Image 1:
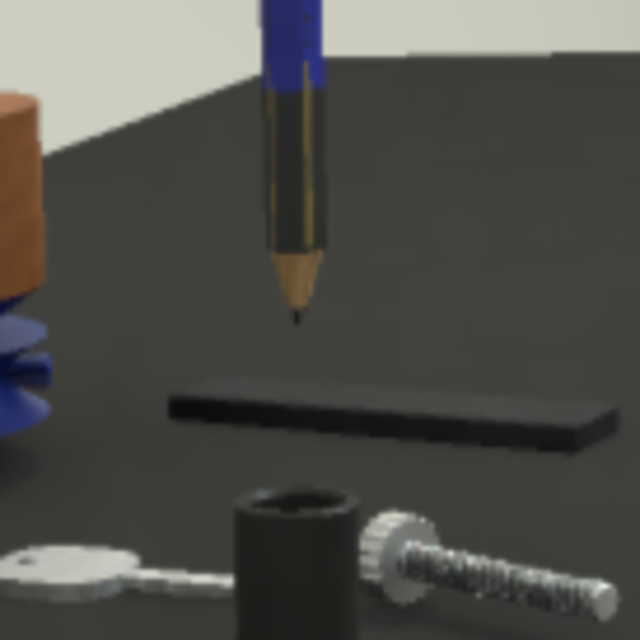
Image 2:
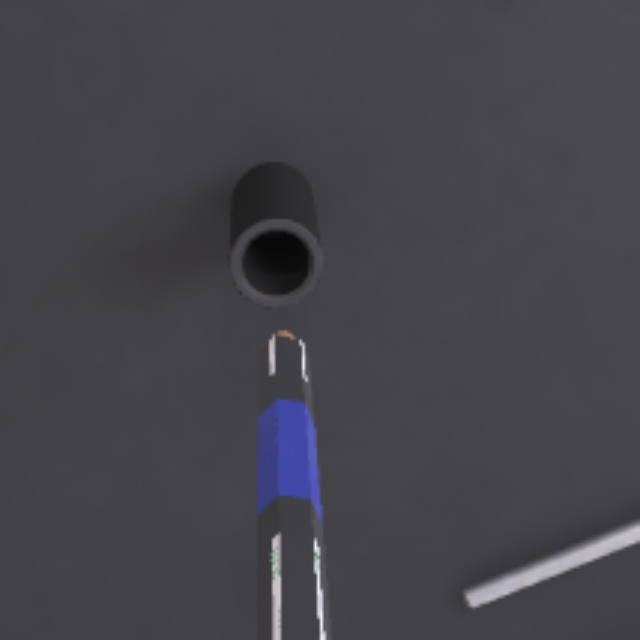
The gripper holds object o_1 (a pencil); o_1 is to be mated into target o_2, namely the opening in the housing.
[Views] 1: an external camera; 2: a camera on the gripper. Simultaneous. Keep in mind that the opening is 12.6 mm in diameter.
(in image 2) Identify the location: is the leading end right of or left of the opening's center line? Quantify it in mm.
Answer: Right, 0.5 mm
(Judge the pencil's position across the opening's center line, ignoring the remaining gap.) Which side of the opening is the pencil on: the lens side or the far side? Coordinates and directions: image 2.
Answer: the far side
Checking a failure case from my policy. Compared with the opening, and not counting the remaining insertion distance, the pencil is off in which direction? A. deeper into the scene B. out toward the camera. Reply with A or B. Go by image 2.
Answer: A
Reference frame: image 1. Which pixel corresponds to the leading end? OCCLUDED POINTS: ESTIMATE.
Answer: (298, 324)
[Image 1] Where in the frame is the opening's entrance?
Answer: (295, 499)
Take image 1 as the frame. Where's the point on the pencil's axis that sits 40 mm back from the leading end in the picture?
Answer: (291, 23)
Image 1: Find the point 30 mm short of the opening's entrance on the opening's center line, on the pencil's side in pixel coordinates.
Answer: (293, 283)
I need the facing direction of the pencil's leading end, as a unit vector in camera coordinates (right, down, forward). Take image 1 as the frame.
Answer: [0.09, 0.95, 0.30]
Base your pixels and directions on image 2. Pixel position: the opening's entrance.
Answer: (276, 265)
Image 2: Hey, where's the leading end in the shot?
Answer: (283, 330)
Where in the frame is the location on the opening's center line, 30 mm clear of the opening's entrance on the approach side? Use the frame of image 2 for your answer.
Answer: (280, 333)
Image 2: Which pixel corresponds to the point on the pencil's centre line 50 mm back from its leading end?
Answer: (288, 489)
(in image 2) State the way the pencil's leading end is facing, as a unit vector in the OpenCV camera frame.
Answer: [0.03, -0.54, 0.84]
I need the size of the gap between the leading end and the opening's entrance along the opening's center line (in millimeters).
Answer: 24.8 mm
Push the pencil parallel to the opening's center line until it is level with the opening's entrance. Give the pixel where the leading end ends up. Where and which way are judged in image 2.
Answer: (279, 275)
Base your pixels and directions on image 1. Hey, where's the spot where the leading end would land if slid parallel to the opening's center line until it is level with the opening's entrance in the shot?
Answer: (300, 502)
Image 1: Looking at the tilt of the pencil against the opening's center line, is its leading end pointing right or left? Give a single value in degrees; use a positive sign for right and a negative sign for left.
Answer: +0.7
